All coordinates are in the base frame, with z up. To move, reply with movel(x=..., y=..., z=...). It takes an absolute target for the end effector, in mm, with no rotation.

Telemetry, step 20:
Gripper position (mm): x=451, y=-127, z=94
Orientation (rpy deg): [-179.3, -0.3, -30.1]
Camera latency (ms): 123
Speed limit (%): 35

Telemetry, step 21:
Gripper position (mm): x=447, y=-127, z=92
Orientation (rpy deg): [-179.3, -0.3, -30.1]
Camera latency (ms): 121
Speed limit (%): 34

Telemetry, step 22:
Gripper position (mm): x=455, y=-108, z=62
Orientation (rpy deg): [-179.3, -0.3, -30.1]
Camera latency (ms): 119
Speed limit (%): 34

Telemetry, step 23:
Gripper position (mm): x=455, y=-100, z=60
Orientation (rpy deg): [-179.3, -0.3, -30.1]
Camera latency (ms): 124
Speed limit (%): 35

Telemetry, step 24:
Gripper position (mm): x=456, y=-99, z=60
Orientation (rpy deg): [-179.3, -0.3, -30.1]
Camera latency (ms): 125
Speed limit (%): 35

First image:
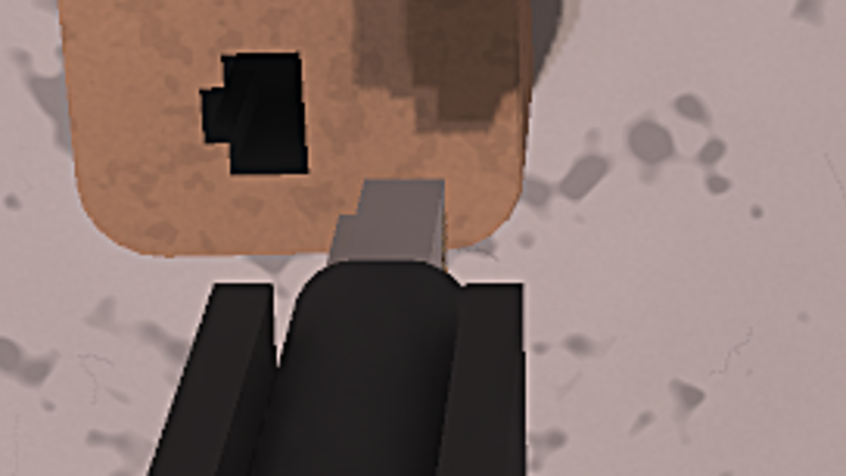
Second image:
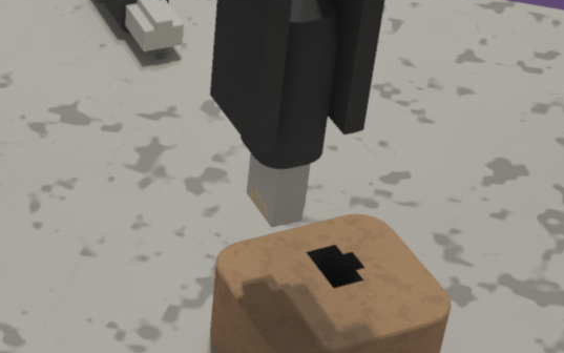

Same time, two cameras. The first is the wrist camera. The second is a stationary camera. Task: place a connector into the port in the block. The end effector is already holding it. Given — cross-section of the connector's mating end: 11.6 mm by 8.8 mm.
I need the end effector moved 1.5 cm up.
movel(x=456, y=-99, z=75)
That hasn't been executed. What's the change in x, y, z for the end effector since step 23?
x=1, y=1, z=0
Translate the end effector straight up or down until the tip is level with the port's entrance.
movel(x=456, y=-99, z=43)
